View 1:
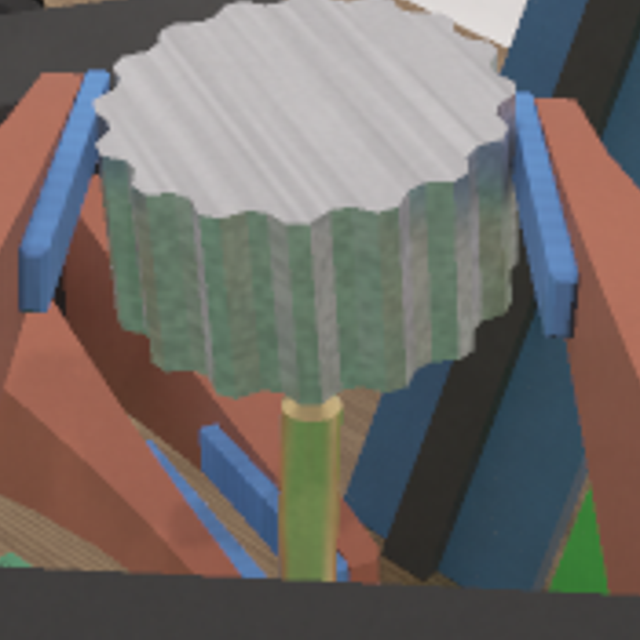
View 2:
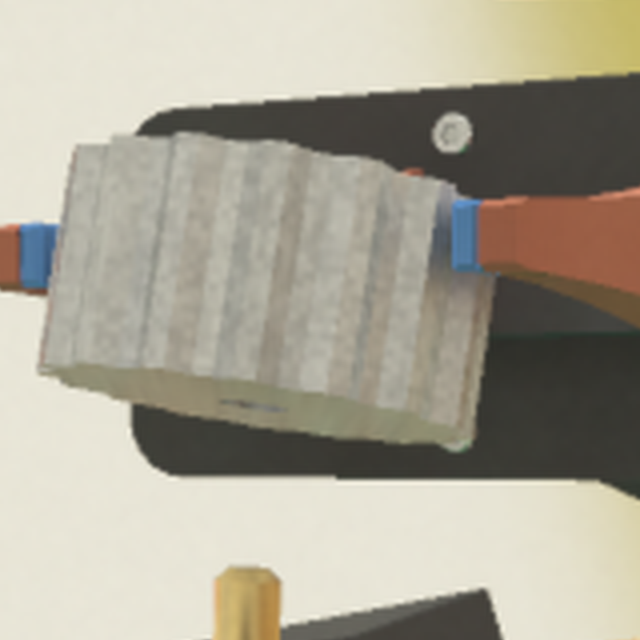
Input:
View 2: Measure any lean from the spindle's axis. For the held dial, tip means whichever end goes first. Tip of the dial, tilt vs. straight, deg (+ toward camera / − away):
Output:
5°

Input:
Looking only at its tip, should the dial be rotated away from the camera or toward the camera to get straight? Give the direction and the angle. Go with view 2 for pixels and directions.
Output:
Away from the camera, 5°

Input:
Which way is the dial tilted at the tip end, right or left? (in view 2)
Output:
Left

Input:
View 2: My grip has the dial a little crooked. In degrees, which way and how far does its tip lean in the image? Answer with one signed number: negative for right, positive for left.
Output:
7°

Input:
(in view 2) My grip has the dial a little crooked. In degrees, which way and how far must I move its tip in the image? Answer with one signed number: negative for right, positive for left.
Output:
-7°
